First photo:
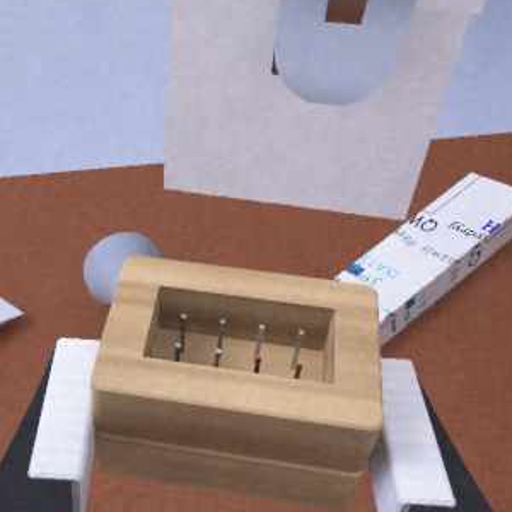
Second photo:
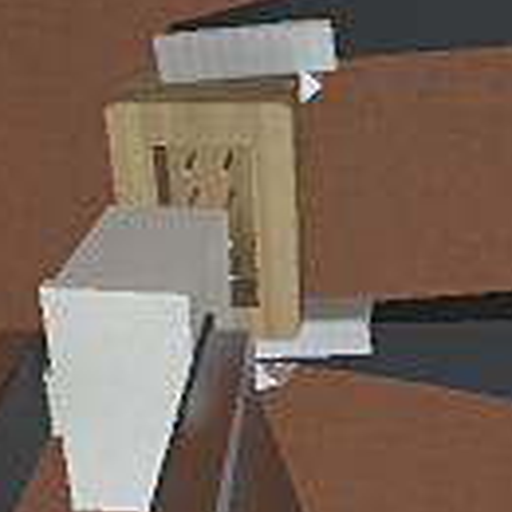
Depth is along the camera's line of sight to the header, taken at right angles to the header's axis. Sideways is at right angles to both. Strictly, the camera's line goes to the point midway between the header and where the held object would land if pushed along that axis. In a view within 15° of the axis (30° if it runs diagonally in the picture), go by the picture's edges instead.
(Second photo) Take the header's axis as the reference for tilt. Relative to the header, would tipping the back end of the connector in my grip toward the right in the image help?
Yes

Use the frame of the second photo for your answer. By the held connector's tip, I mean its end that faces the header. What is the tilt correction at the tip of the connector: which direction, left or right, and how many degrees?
Left, 3°

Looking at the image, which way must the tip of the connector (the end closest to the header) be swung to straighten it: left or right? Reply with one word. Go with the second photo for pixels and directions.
left

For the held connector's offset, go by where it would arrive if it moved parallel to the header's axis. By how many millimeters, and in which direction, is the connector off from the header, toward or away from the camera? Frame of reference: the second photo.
2.0 mm toward the camera

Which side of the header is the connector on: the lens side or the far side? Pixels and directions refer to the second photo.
the lens side

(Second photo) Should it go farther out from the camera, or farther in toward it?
Farther out from the camera, 2.0 mm.

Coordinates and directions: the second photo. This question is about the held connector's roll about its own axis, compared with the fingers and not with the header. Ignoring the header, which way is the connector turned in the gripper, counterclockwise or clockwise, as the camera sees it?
It's turned clockwise in the gripper.

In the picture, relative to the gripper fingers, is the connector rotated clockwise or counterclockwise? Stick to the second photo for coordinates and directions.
It's rotated clockwise.

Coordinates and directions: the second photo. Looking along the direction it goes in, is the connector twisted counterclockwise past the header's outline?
No.

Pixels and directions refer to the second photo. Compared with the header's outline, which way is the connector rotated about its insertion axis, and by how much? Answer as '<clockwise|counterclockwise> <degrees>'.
clockwise 2

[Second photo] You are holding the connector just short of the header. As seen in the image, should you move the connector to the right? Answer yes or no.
Yes

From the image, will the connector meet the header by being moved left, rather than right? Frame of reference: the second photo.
No

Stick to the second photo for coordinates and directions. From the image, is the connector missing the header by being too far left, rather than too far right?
Yes
